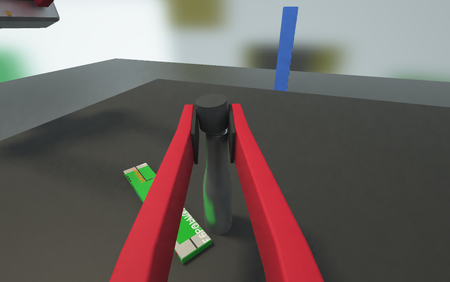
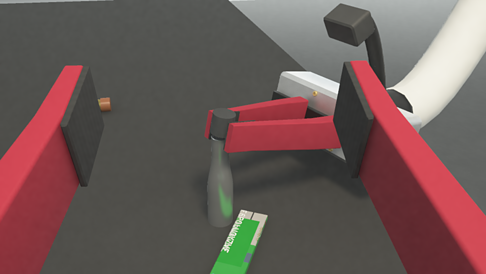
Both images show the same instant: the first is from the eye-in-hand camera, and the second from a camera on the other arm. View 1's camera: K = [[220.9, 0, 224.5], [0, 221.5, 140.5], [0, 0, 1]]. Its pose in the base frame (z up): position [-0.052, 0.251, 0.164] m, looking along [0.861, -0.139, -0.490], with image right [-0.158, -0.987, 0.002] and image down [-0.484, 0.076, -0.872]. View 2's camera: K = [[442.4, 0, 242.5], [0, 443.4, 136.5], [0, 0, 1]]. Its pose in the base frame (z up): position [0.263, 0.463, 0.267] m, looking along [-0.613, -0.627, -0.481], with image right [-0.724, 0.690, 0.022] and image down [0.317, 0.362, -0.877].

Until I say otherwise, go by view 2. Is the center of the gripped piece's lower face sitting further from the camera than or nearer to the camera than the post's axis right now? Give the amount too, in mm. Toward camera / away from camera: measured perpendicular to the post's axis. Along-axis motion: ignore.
Nearer, 1.0 mm

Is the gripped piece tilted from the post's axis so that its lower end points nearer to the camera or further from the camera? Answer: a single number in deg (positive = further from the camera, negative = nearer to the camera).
1

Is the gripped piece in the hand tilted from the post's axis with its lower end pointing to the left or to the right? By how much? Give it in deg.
Left, 8°

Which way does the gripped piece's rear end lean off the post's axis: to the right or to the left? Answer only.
Right

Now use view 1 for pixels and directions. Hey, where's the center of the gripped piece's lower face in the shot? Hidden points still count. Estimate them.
x=214, y=125

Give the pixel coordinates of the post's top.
x=216, y=130

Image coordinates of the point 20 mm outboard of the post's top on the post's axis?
x=216, y=99

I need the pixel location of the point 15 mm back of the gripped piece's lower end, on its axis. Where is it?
x=211, y=102

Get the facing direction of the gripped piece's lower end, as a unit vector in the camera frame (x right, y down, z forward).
[0.08, 0.81, 0.58]

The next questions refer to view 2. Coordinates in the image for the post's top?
x=220, y=136

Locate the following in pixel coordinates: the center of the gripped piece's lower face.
x=221, y=132

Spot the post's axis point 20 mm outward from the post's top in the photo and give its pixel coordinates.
x=220, y=112

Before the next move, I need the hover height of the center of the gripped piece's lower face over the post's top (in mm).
3.7 mm

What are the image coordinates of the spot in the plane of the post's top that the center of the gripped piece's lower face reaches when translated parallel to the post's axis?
x=221, y=136

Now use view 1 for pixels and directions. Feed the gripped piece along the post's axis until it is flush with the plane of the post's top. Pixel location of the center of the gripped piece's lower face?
x=214, y=131
